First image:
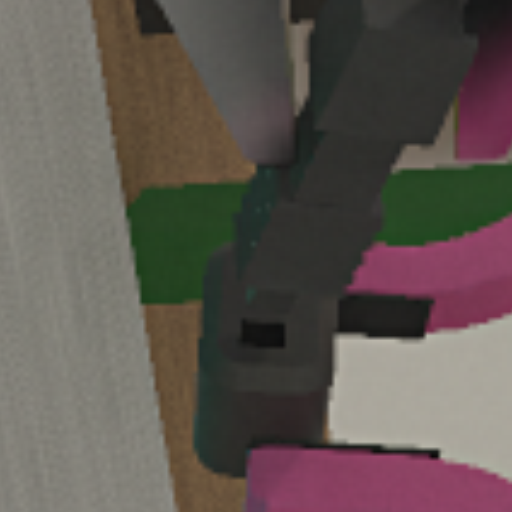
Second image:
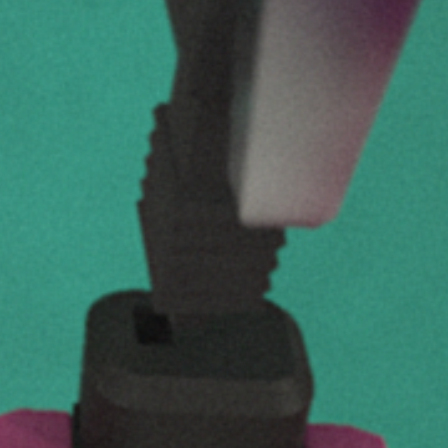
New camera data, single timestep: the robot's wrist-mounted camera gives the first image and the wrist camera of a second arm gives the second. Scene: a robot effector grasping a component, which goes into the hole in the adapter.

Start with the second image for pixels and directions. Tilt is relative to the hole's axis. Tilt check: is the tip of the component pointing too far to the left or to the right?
left
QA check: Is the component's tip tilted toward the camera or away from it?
The tip is tilted 12.0° away from the camera.
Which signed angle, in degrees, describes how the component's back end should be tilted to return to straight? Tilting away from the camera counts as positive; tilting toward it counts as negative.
+12.0°
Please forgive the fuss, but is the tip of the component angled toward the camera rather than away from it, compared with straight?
No
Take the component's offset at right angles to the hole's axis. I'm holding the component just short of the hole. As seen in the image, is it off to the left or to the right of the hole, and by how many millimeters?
To the right, 2 mm
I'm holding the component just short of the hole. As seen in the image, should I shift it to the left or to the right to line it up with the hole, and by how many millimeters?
To the left, 2 mm
